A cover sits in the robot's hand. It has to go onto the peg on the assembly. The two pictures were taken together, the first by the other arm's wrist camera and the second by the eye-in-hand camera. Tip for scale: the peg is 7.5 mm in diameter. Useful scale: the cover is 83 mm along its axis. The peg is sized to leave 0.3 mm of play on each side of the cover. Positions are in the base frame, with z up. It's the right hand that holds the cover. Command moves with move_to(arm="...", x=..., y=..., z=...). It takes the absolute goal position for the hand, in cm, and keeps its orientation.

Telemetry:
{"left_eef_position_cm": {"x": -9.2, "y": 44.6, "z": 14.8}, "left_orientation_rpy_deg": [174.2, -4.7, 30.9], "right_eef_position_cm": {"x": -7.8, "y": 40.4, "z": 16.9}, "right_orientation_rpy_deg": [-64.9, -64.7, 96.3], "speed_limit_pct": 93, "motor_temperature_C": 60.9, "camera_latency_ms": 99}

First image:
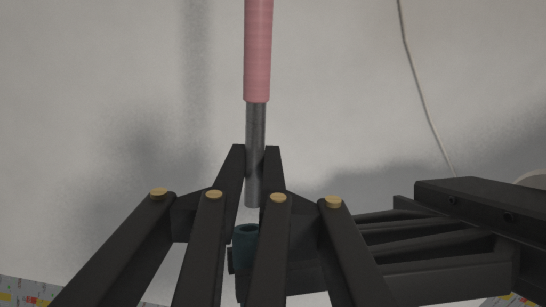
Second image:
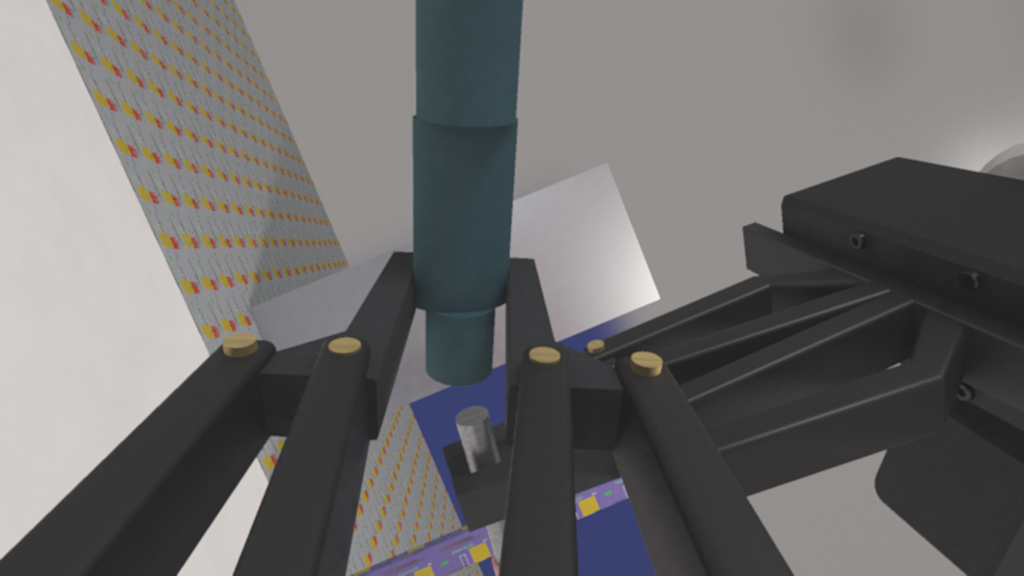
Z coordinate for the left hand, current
14.8
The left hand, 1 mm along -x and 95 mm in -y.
move_to(arm="left", x=-9.3, y=35.1, z=14.8)
